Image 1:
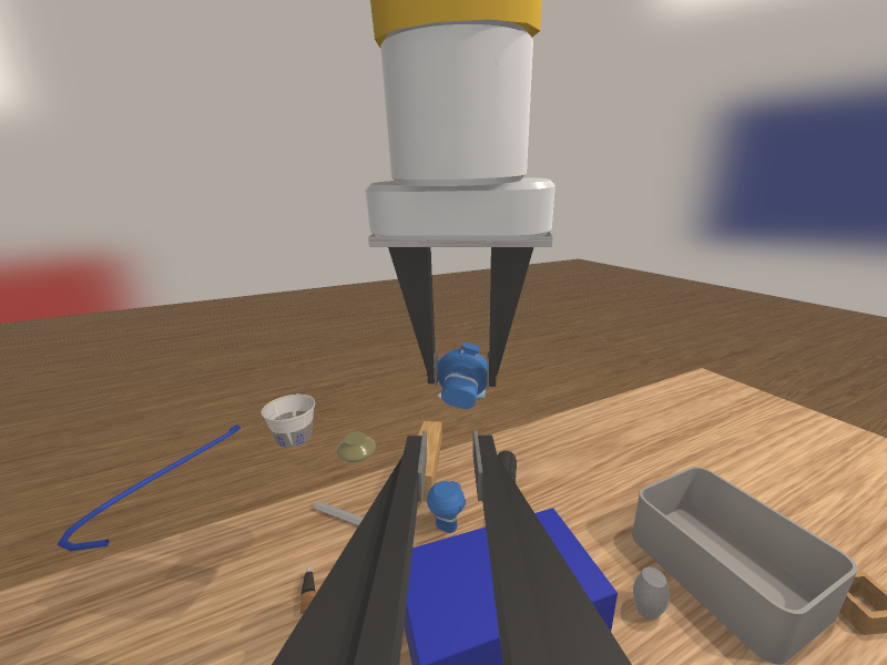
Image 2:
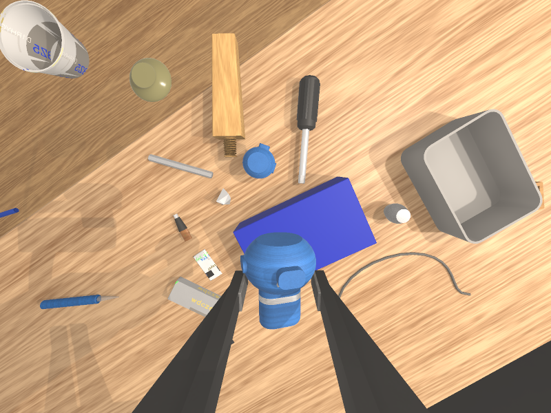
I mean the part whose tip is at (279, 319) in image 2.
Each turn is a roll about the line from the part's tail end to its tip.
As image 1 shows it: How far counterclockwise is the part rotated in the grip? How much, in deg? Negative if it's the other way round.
-15

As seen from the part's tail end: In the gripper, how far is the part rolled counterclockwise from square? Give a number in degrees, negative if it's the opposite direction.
15

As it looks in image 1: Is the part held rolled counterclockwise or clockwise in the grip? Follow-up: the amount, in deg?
clockwise, 15°

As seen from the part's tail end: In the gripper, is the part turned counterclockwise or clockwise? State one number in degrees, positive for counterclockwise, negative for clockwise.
15
